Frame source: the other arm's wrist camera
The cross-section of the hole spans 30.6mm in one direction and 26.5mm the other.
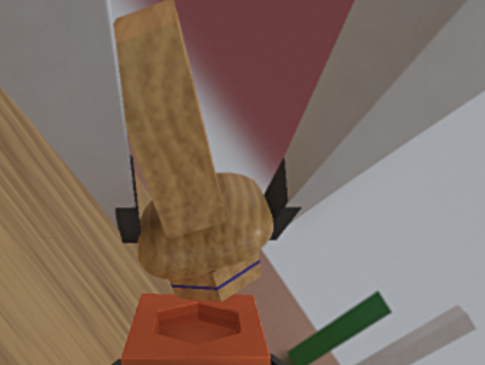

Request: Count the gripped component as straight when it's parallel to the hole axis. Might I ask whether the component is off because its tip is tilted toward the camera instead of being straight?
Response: No
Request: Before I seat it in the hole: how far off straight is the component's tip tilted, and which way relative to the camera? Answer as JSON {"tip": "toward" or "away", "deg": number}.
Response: {"tip": "away", "deg": 12.7}
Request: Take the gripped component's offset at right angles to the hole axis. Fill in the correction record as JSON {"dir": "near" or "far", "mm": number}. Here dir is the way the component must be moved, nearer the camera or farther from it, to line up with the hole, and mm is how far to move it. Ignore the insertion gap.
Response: {"dir": "near", "mm": 4}
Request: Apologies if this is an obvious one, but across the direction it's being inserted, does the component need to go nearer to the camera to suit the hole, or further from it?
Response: nearer
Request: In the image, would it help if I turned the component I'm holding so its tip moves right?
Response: No
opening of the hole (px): (197, 321)
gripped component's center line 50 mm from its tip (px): (153, 62)
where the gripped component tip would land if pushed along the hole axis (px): (217, 316)
